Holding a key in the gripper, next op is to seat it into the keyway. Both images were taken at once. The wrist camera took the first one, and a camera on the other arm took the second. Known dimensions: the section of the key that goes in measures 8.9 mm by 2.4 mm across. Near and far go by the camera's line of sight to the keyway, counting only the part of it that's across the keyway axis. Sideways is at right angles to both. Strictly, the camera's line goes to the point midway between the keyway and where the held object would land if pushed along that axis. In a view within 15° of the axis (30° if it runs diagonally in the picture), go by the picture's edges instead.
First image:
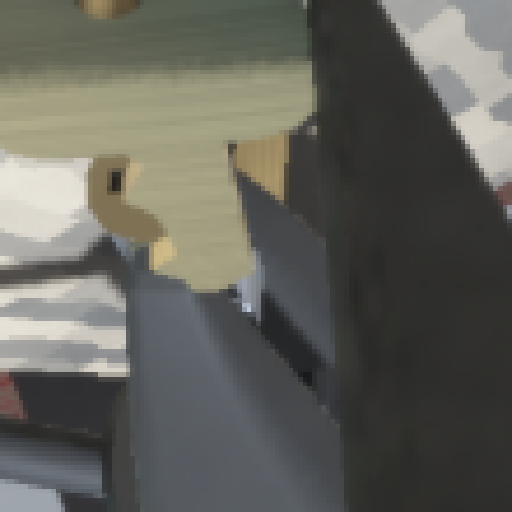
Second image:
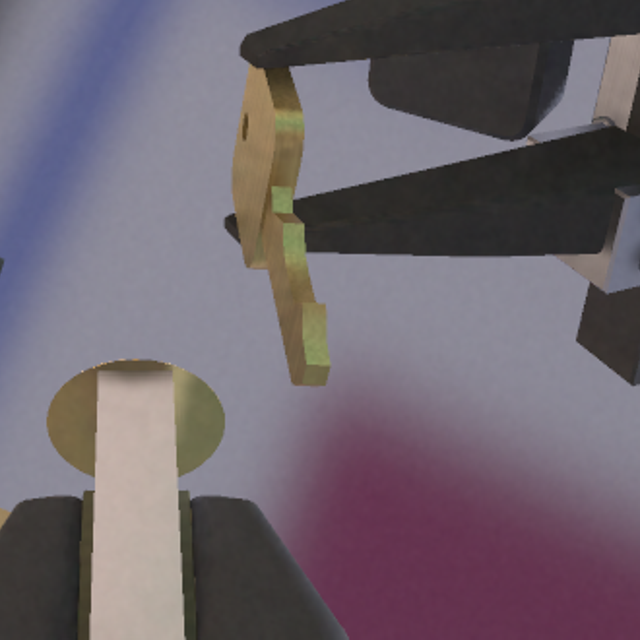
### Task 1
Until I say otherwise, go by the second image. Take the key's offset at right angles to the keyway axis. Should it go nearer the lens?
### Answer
Yes
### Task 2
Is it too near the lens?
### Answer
No
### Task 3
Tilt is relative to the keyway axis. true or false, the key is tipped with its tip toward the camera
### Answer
true
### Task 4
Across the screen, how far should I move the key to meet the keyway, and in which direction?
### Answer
16.7 mm to the left
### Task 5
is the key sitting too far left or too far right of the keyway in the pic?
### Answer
too far right
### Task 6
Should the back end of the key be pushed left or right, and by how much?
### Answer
Right, 1.5°
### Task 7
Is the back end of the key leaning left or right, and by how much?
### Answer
Left, 1.5°
